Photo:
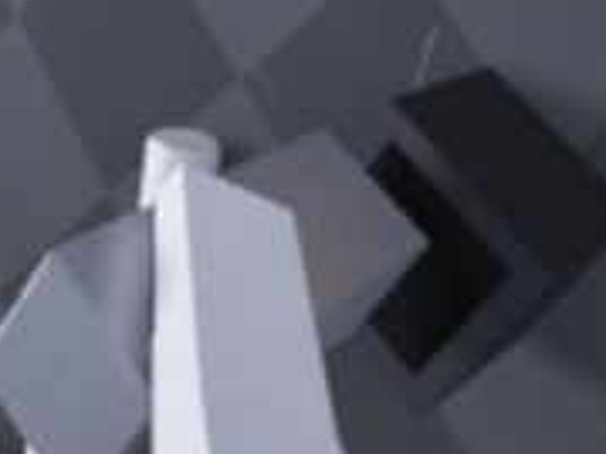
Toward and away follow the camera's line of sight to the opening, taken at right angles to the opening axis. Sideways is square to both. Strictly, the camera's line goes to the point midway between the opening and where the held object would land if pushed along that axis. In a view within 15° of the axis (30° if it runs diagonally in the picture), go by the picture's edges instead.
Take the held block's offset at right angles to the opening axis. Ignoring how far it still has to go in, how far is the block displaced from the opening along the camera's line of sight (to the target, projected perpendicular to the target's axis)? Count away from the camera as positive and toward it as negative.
+1.7 mm
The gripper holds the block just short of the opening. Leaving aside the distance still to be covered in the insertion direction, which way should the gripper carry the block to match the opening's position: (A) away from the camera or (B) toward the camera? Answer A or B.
B
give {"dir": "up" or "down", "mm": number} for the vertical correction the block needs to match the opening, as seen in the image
{"dir": "down", "mm": 6.0}
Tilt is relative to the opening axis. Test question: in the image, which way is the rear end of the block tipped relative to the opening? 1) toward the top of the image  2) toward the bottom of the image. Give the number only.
2
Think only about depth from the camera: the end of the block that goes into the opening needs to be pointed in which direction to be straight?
Away from the camera
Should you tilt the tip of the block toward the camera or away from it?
away
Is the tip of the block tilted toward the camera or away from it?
toward
